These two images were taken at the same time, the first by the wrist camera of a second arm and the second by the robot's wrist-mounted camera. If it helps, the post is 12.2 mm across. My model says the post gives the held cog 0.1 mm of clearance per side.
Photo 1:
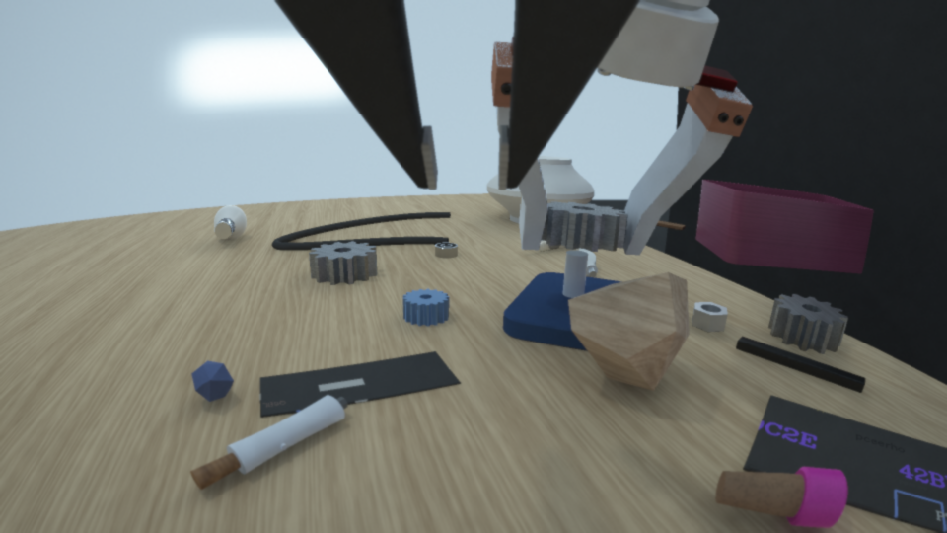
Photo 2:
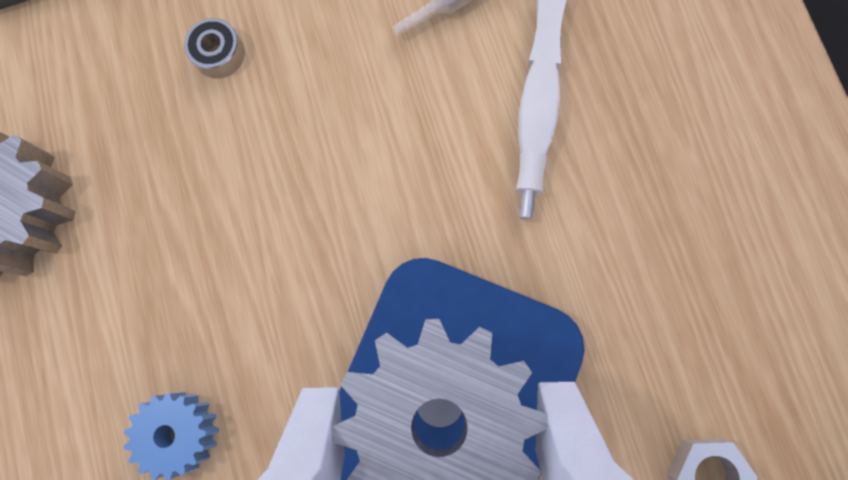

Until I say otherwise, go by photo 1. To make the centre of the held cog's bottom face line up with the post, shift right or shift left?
Left

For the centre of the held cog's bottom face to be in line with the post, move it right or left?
Left

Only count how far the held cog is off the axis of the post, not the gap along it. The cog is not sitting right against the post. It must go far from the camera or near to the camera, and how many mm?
Far from the camera, by 4.3 mm.

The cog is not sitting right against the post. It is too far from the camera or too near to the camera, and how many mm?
Too near to the camera, by 4.3 mm.
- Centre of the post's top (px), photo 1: (577, 253)
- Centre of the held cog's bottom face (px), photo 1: (580, 241)
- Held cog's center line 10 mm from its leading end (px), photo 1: (582, 222)
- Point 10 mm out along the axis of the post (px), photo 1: (578, 235)
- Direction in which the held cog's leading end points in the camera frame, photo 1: [-0.05, 0.96, 0.27]
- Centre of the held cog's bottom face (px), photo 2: (439, 422)
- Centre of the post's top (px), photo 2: (439, 402)
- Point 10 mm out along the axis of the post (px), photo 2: (438, 404)
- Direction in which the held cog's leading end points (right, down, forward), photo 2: [0.02, 0.21, 0.98]
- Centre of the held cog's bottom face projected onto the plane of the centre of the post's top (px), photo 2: (439, 420)
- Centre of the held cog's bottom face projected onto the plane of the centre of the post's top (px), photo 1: (579, 255)
